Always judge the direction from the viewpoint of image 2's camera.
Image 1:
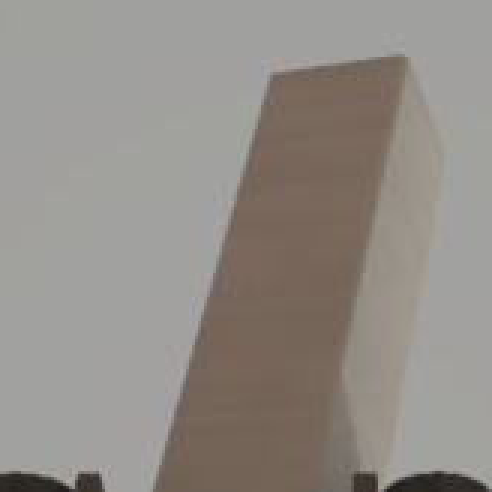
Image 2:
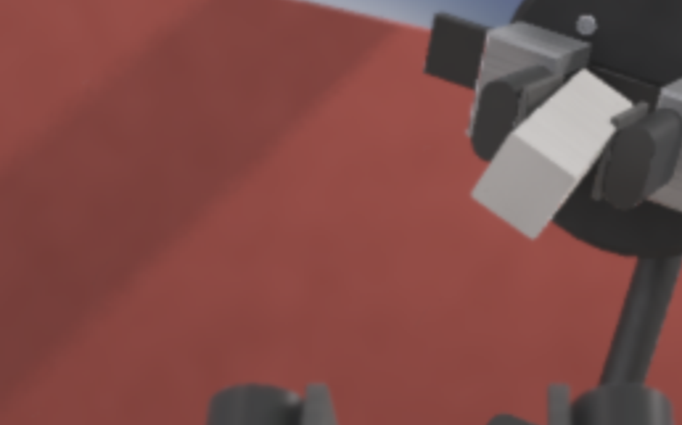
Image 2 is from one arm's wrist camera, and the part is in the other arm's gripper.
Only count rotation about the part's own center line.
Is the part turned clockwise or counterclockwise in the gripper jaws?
clockwise
